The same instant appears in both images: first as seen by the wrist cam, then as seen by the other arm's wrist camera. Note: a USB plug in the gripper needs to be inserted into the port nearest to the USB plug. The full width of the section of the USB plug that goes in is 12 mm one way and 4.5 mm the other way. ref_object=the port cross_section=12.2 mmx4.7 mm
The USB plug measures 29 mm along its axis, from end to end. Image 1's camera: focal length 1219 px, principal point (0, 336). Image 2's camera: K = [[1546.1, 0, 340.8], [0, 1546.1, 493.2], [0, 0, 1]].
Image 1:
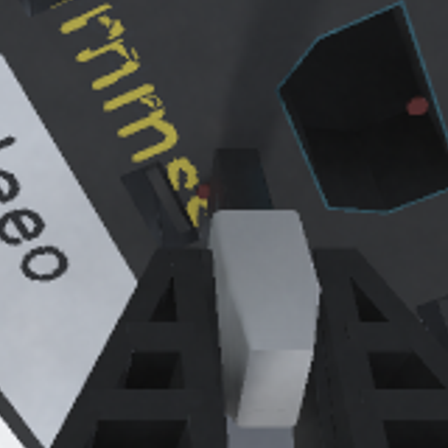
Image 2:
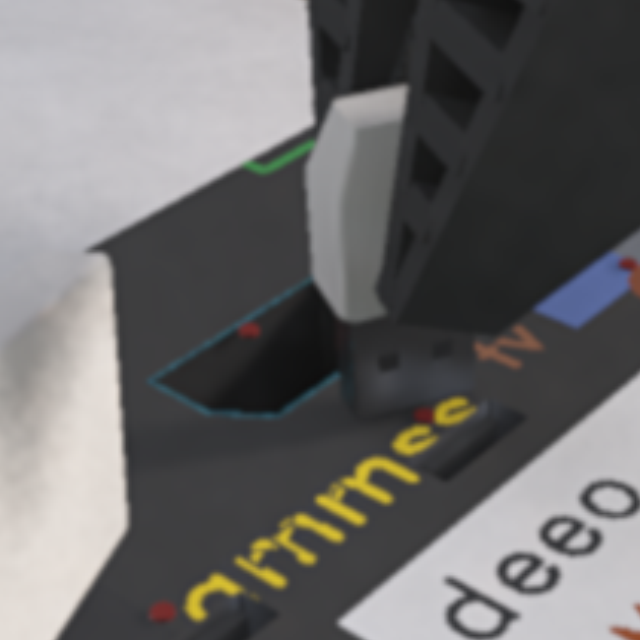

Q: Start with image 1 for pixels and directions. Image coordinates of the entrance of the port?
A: (161, 208)
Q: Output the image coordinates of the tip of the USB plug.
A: (228, 193)
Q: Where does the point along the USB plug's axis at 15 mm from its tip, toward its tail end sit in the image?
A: (249, 285)
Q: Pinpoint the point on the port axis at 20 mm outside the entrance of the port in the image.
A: (181, 333)
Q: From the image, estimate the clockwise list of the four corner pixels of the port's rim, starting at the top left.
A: (119, 176), (159, 159), (202, 239), (163, 254)
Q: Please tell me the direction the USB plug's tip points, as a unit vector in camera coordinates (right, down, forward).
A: [0.00, -0.68, 0.73]
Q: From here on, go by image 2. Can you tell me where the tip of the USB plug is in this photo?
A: (408, 393)
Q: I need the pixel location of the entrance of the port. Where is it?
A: (468, 439)
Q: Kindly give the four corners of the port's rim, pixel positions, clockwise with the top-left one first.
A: (405, 462), (489, 398), (529, 416), (446, 482)
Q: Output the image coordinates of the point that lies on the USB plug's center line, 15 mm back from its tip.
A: (404, 254)
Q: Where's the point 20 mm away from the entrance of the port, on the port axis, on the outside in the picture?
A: (469, 249)
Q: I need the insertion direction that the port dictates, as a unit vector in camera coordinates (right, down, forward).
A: [0.05, 0.76, 0.64]
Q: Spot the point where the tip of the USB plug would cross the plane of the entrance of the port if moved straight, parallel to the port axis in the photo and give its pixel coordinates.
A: (408, 407)
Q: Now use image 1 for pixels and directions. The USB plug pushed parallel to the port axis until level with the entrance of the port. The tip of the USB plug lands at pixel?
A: (226, 184)
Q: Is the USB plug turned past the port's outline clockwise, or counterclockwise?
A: clockwise
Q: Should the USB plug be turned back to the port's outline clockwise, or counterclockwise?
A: counterclockwise
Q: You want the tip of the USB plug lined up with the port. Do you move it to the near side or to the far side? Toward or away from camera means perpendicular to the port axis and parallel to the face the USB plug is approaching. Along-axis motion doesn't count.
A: far side
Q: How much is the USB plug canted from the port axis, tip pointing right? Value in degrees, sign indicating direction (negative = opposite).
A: 0
